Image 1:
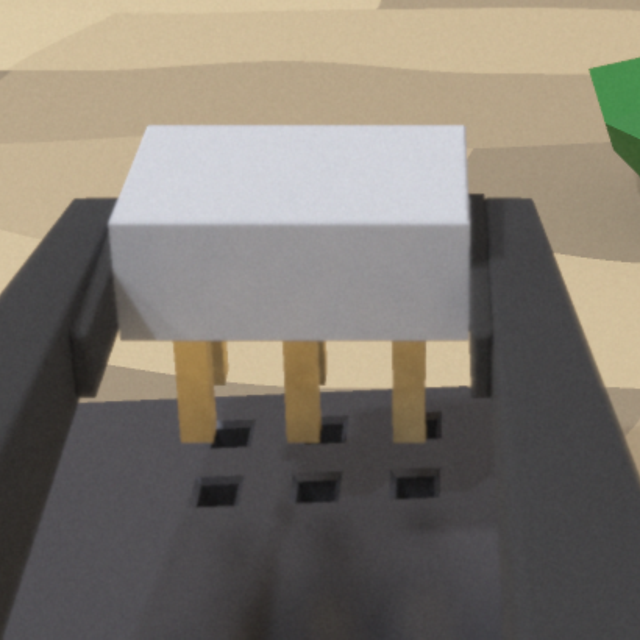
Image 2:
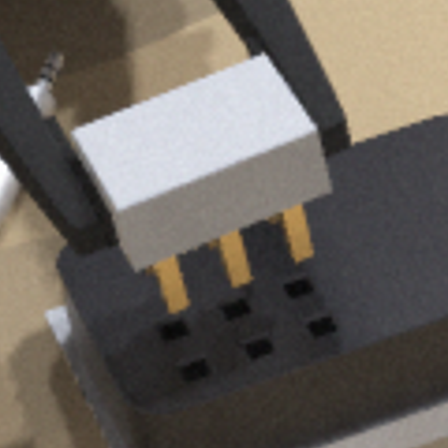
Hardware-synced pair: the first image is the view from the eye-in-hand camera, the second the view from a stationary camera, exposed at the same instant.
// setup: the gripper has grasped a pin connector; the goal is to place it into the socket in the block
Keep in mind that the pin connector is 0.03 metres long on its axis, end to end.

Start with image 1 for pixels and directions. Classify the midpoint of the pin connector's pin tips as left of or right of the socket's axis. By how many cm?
left, 0.06 cm
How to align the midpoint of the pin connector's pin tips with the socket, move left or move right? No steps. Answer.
right
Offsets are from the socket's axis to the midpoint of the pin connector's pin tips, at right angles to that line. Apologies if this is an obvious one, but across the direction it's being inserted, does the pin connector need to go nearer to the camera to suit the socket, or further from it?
further
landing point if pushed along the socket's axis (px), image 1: (317, 485)
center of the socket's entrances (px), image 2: (247, 325)
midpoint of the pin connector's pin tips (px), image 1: (307, 404)
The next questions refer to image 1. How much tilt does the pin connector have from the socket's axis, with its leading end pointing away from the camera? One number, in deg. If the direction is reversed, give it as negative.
0
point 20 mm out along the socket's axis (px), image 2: (232, 240)
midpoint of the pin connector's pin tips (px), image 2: (227, 259)
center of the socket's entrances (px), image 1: (319, 457)
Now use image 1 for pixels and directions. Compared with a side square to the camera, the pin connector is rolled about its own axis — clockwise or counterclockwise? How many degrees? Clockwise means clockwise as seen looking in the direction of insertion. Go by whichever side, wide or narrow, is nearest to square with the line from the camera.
clockwise, 5°
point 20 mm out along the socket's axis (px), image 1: (303, 319)
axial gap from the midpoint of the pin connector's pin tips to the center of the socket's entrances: 1.16 cm
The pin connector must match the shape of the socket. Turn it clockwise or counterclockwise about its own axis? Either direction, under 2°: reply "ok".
ok
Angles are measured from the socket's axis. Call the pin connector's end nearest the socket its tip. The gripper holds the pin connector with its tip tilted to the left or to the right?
The tip is tilted to the left.
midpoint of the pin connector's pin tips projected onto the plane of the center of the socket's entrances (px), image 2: (236, 308)
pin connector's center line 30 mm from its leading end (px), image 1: (298, 173)
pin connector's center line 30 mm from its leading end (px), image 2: (192, 131)
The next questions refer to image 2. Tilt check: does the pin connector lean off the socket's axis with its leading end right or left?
right
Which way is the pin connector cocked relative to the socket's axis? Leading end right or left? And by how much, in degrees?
right, 3°
